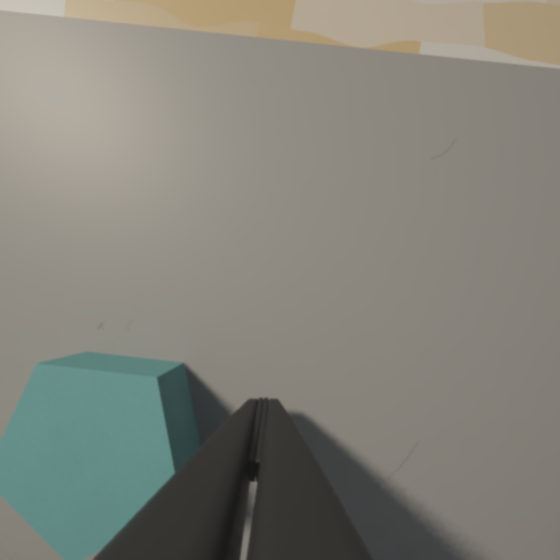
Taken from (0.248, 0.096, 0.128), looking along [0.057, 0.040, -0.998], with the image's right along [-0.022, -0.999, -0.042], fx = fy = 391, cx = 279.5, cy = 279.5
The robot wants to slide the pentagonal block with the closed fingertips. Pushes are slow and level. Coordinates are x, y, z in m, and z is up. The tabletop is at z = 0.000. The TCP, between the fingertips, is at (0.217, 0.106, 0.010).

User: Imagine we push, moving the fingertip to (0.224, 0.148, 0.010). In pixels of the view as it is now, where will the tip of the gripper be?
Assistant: (129, 383)

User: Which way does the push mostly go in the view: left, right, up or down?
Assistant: left

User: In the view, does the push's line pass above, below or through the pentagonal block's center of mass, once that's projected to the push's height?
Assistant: Above it

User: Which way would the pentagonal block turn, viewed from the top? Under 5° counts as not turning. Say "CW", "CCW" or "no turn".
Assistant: CCW
